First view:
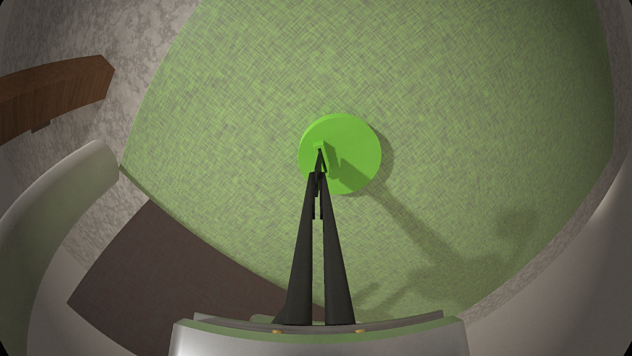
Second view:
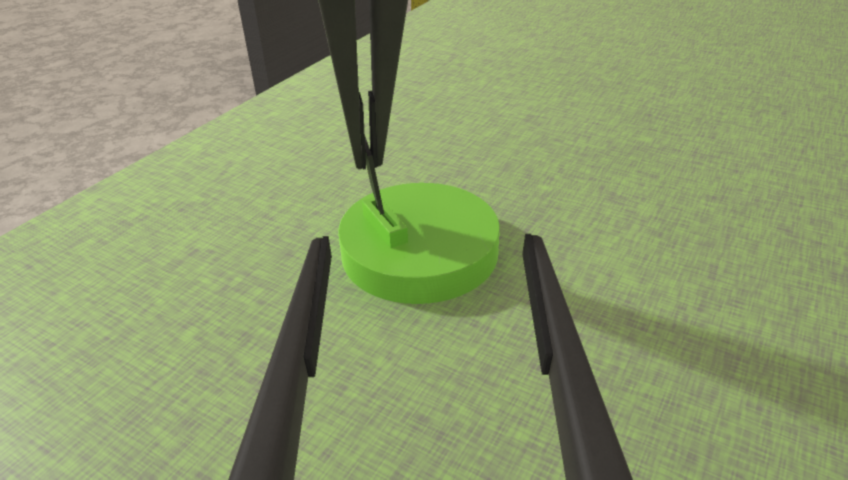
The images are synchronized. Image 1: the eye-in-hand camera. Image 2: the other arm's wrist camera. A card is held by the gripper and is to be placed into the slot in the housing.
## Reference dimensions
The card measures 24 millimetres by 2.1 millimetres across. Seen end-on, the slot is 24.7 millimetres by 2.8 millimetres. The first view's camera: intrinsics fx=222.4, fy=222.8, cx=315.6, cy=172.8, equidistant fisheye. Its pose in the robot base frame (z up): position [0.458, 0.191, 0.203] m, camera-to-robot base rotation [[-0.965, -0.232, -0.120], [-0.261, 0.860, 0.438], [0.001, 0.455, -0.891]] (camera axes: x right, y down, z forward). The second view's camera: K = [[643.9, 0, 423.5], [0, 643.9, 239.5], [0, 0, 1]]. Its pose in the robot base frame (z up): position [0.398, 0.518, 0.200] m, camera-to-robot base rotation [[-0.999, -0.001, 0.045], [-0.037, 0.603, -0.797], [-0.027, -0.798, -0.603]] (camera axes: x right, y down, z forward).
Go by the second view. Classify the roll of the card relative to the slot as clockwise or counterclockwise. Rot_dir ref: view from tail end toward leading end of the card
Clockwise
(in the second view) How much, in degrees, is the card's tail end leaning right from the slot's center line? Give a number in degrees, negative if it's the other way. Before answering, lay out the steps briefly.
Leading end at [377, 200]
30 mm back along its center line: [365, 145]
If it were straight, that would be at [372, 143]
The difference has a component of 7.2 px left
At about 2.27 px/mm, that's 7.2 / 2.27 = 3.2 mm
Its tail end leans asin(3.2 / 30) = 6° that way, so its leading end points right
Answer: -6
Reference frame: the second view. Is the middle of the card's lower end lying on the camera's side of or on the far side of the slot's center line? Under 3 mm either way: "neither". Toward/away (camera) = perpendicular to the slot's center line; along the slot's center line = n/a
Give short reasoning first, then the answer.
The second view: leading end at [377, 200], slot at [383, 213]
The first view: leading end at [320, 163], slot at [322, 161]
Let g be the gap along the axis, d the offset away from the second view's camera, and s the offset to the right in the second view
s ≈ -2.5 mm
In the second view it looks 6.4 mm out along the axis: 0.82 g + 0.57 d = 6.4
In the first view it looks 2.1 mm out along the axis: 0.41 g - 0.89 d + 0.19 s = 2.1
Solving: g = 7.4 mm, d = 0.5 mm
Answer: neither
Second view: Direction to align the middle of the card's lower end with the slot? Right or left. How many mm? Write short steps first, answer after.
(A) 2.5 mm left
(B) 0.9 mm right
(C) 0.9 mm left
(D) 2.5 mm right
Leading end at [377, 200], slot at [383, 213]
Gap along the axis ≈ 7.4 mm
Pushed straight in, it lands at [378, 213]
Its miss has a component of 5.2 px left
Scale that way ≈ 2.1 px/mm
Offset = 5.2 / 2.1 = 2.5 mm
Answer: D
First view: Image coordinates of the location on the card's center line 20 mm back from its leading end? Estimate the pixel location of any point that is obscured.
[317, 175]
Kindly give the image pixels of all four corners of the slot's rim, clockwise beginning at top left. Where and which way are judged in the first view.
[317, 148], [320, 147], [327, 172], [324, 173]
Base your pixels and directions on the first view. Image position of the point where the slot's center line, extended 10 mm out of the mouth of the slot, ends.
[323, 165]
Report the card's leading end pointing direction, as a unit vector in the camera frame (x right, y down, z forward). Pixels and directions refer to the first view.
[0.11, -0.48, 0.87]
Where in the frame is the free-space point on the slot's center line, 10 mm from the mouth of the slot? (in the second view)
[382, 195]
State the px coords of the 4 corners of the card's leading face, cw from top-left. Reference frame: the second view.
[370, 186], [375, 185], [384, 214], [380, 215]
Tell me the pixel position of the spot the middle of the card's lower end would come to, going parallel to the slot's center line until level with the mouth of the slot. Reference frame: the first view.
[320, 160]
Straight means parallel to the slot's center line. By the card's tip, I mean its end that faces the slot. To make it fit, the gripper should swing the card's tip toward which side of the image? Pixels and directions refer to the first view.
Left
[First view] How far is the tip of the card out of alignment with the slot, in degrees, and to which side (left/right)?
6 degrees, right
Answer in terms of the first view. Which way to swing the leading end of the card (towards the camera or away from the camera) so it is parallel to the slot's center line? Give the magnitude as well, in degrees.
1° away
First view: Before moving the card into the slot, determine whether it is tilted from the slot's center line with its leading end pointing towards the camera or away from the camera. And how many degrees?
1° towards
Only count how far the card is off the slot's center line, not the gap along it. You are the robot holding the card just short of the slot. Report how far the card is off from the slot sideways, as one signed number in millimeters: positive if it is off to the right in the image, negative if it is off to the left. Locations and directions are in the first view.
-2.3 mm
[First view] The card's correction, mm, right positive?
2.3 mm
